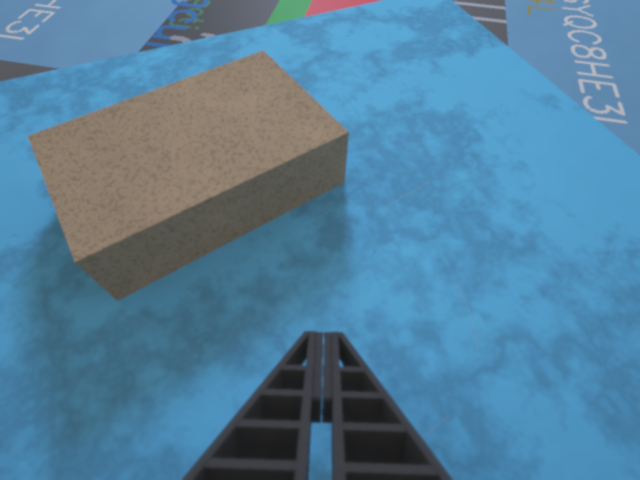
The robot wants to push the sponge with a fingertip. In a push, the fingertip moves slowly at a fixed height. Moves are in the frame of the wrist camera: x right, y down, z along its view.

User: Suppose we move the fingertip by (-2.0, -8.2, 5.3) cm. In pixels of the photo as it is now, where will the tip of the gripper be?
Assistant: (276, 123)

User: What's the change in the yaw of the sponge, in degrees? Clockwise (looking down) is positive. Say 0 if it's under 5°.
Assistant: -30

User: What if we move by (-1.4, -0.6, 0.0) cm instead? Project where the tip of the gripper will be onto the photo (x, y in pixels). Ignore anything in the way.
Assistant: (275, 322)
